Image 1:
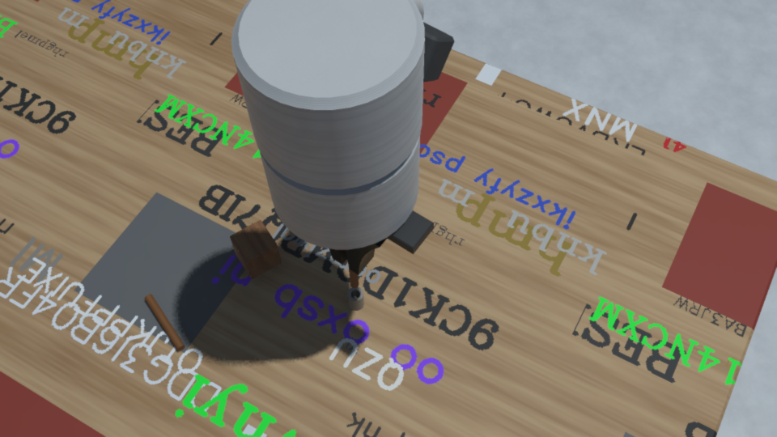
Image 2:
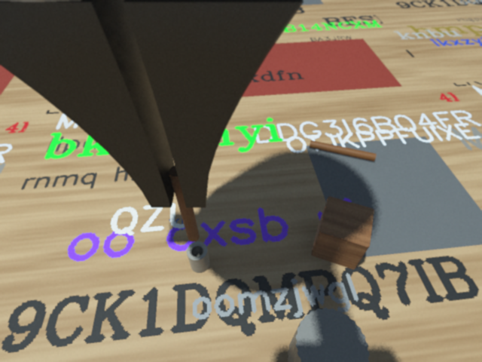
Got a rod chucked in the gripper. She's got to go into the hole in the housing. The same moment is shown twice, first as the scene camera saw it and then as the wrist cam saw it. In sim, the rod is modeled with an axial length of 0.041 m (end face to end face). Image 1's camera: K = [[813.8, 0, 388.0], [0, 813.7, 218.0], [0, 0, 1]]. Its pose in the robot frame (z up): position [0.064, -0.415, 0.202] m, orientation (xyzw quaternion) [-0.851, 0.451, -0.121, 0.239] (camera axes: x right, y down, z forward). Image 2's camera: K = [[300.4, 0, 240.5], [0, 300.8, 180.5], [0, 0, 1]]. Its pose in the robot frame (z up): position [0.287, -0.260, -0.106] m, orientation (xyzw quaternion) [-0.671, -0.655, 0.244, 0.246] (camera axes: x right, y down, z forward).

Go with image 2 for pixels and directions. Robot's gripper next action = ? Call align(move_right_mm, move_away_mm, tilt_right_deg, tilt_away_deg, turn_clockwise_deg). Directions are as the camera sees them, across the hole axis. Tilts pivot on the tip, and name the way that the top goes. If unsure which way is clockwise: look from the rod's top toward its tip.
align(0.0, 0.0, 0, 0, 0)
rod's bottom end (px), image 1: (354, 284)
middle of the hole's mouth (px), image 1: (355, 293)
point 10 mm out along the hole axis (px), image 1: (354, 286)
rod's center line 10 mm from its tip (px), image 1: (353, 276)
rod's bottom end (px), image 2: (193, 236)
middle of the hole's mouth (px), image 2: (197, 250)
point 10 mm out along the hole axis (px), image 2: (194, 239)
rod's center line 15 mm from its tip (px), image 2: (188, 216)
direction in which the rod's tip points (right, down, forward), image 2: [0.01, 0.65, 0.76]
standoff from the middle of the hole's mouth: 12.4 mm
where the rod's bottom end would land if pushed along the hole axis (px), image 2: (197, 250)
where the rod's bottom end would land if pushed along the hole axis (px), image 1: (355, 293)
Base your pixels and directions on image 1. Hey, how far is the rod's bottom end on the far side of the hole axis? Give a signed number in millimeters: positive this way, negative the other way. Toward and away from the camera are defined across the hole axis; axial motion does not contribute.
0.0
